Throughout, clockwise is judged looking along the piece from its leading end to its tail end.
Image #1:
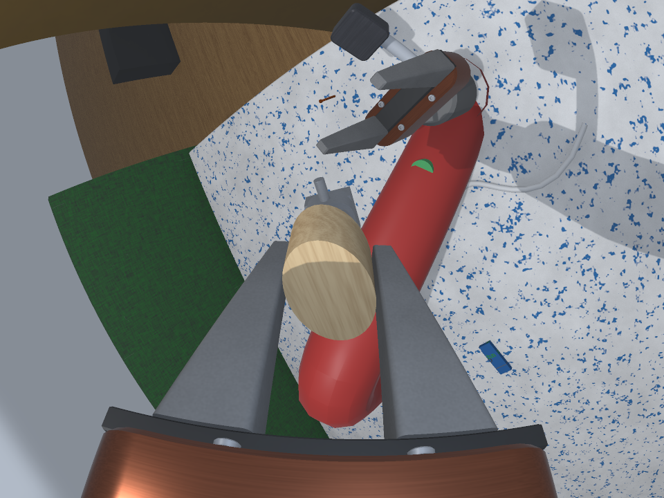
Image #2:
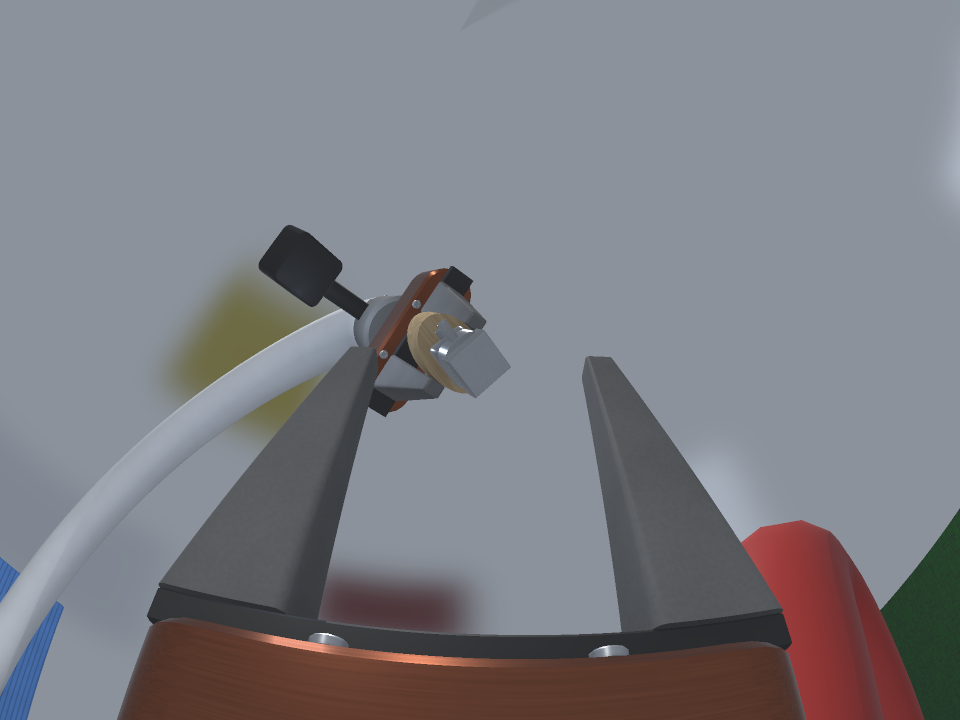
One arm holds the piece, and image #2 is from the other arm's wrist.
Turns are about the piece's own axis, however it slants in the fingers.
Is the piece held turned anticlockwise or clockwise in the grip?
clockwise
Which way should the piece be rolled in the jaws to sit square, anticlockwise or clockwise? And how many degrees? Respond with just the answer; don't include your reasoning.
anticlockwise, 18 degrees
